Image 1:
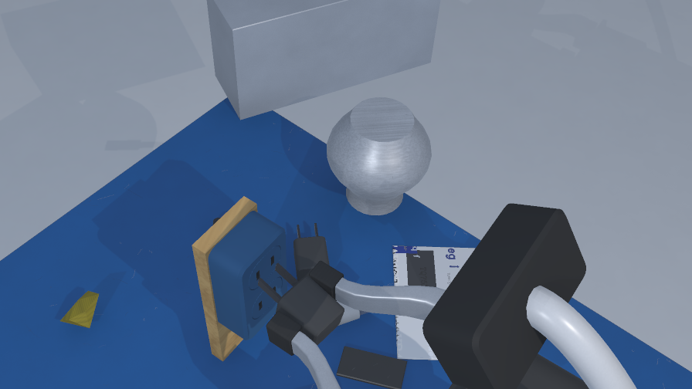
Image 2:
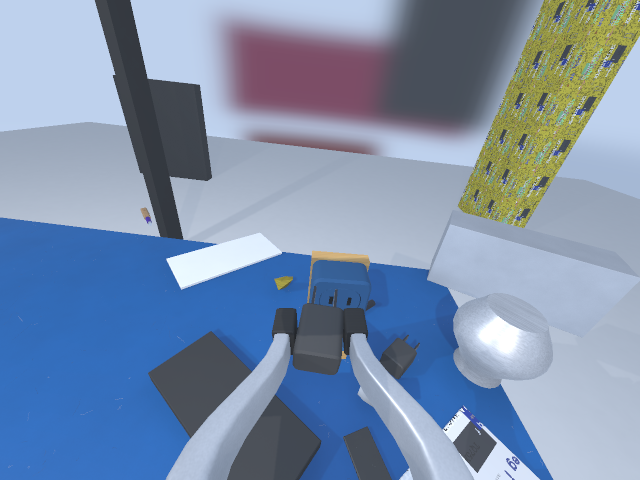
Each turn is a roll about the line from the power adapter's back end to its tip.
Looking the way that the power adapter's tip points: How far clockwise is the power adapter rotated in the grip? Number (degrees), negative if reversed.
5
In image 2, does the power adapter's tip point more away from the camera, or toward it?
away
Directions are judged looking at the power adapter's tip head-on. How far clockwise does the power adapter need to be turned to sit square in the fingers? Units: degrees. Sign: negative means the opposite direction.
5
